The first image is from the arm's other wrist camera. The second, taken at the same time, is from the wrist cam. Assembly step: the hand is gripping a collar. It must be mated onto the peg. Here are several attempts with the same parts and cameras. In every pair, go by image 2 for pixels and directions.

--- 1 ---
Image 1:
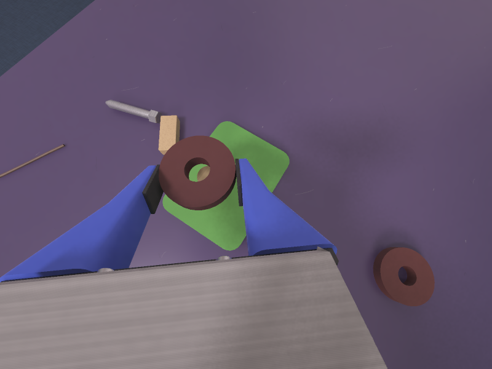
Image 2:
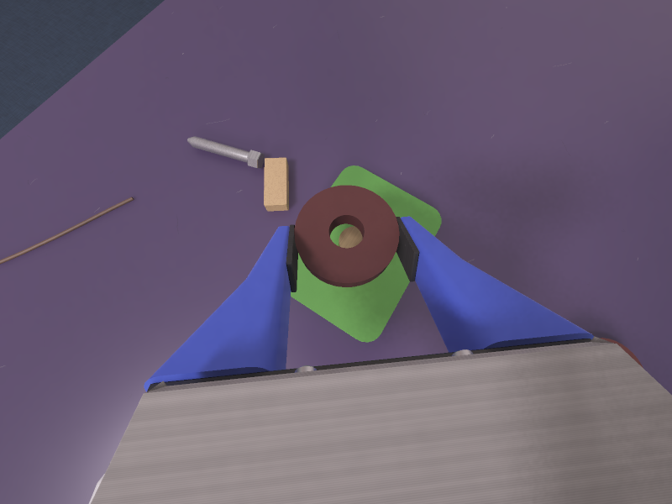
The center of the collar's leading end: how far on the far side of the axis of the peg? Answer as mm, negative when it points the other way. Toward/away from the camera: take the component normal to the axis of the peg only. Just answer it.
-1.3
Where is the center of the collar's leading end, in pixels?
(346, 239)
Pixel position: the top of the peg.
(354, 240)

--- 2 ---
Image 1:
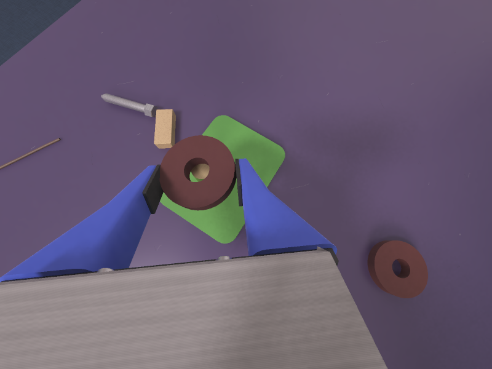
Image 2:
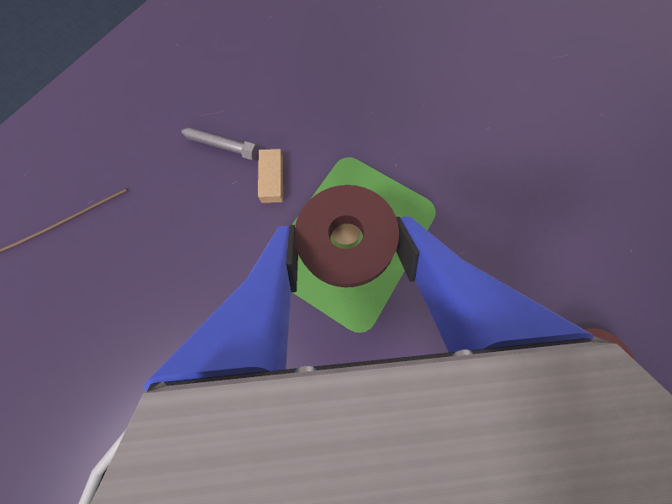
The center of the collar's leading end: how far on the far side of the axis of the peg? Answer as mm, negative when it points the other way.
-5.3
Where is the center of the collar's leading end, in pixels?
(346, 239)
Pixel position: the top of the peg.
(345, 229)

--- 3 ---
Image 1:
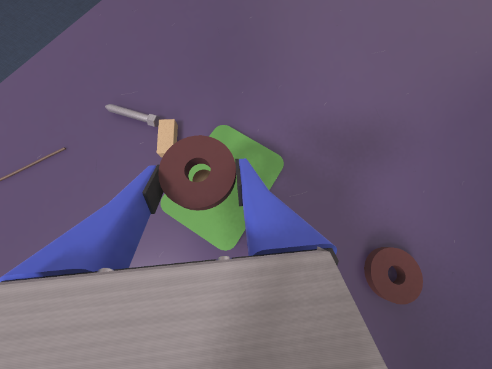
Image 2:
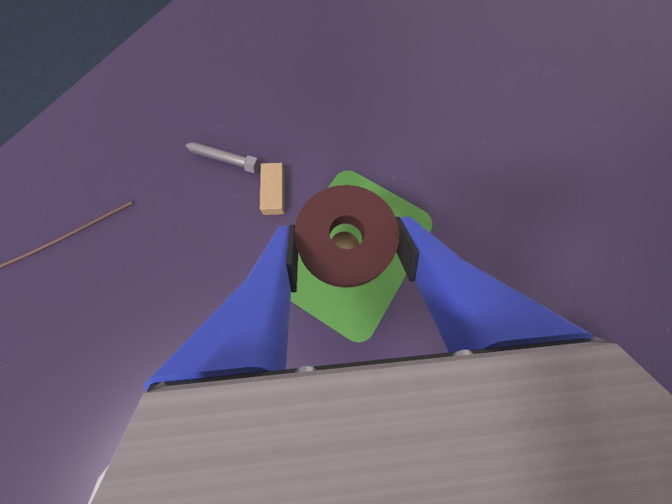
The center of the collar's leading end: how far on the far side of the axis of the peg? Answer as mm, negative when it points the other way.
0.0
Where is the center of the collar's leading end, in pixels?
(345, 239)
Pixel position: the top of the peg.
(344, 245)

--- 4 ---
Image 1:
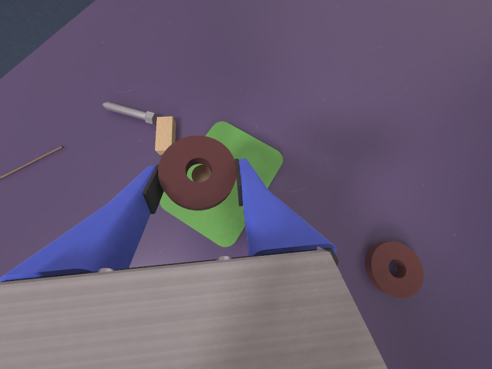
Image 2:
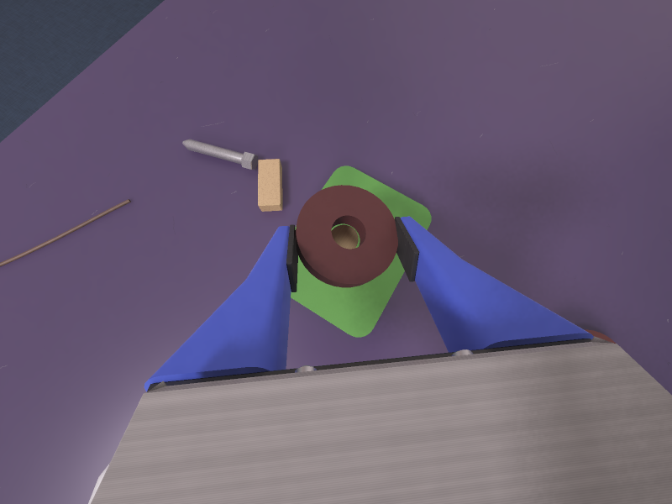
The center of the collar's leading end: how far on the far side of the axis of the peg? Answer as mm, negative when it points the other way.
-3.0
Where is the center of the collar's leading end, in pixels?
(343, 239)
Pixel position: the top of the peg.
(343, 238)

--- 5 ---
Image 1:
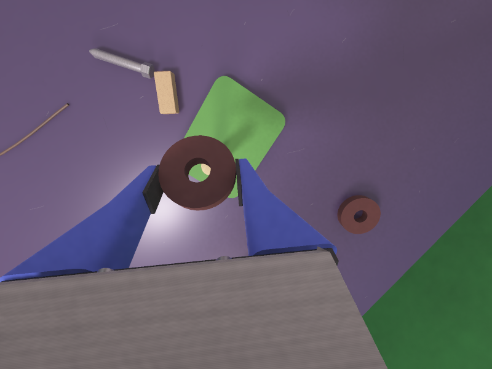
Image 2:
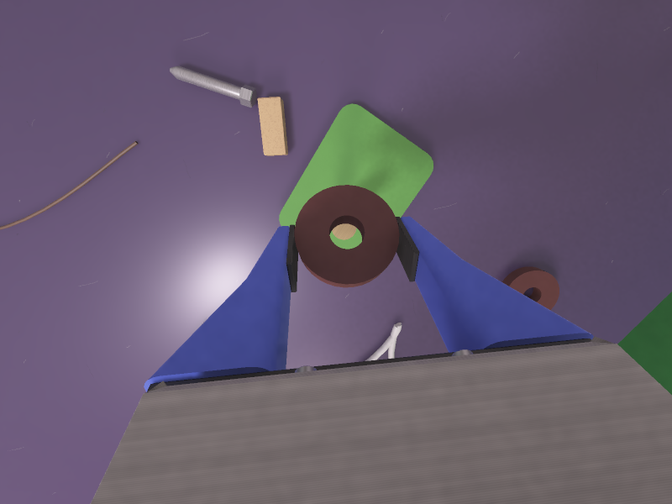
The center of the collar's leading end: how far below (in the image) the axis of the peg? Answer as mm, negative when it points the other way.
-1.6
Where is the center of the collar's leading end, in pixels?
(345, 239)
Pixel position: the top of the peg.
(343, 227)

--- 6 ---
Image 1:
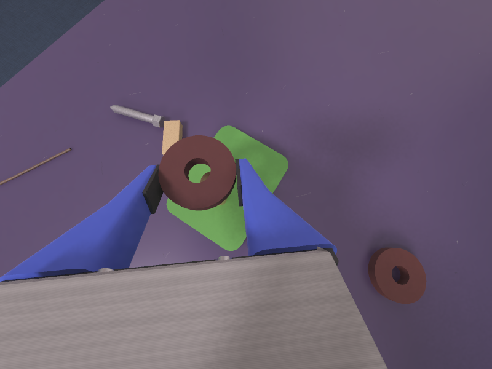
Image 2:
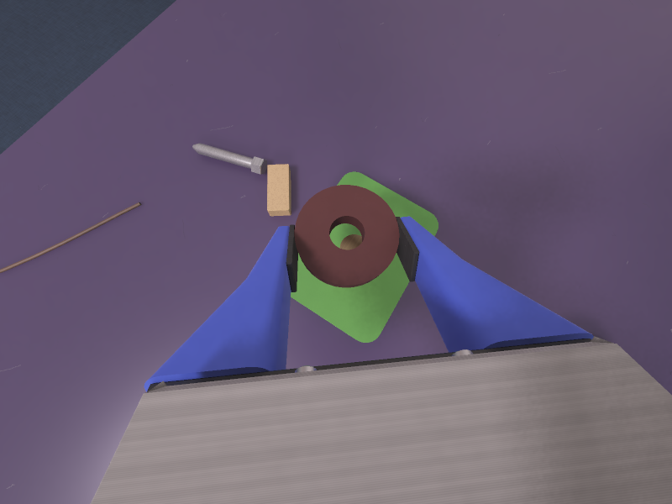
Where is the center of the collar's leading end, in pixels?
(345, 239)
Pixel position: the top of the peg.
(354, 248)
